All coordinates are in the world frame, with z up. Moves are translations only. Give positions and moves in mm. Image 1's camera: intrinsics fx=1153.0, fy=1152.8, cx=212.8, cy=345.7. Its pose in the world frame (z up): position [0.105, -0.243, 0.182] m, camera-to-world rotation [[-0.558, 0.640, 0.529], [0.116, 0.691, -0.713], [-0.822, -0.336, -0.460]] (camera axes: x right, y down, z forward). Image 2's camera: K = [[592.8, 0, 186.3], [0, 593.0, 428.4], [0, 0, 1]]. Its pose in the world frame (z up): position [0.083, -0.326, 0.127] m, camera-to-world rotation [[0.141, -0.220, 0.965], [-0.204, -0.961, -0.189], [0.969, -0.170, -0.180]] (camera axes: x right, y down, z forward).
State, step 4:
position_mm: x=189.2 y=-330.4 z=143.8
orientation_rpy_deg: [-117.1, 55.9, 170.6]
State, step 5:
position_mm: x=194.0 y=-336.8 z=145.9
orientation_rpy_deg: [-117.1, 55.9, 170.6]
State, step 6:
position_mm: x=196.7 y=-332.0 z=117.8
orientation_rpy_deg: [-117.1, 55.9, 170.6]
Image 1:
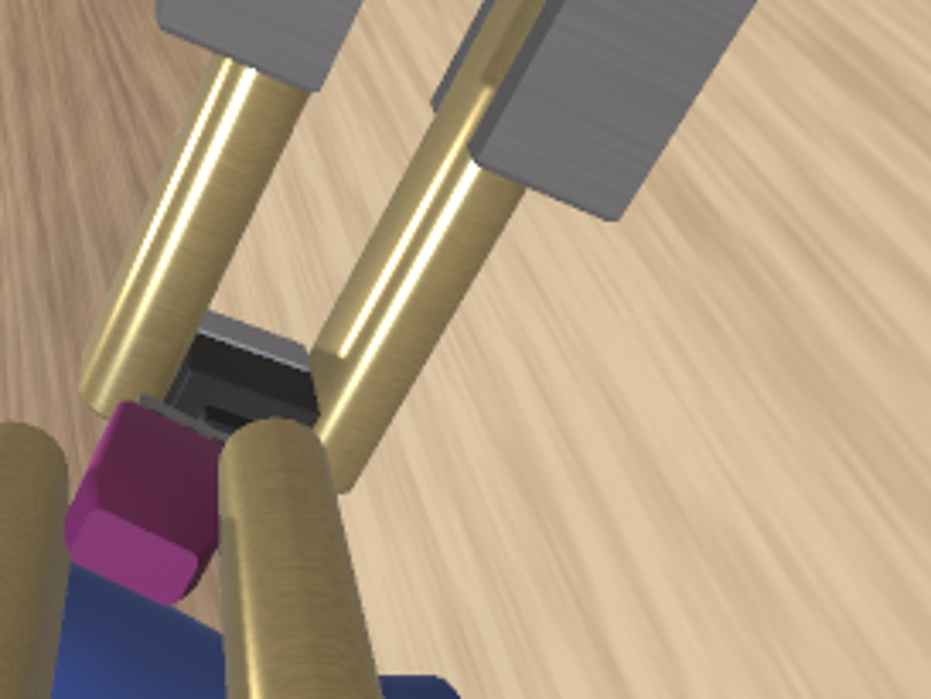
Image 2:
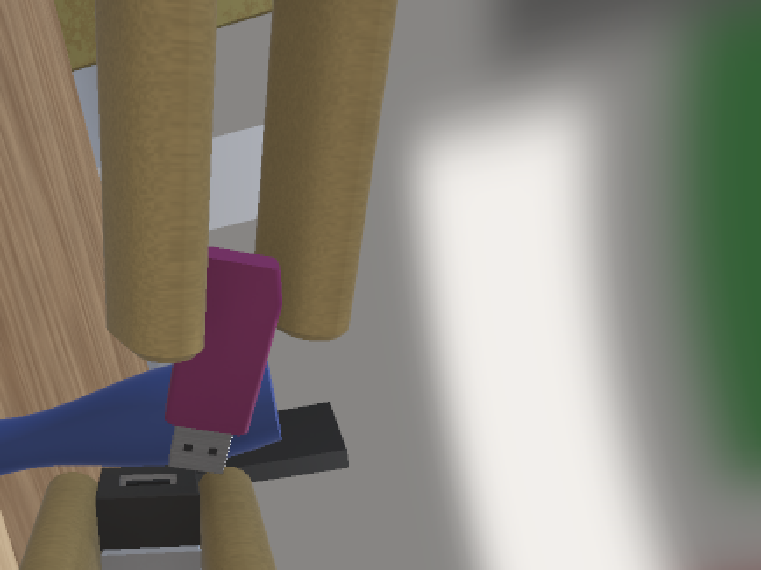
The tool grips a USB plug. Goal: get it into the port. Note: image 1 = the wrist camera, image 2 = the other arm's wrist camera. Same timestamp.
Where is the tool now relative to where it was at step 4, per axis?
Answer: x=7.5 y=-1.6 z=-26.0

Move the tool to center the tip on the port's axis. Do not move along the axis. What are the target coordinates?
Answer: x=194.0 y=-330.3 z=107.6
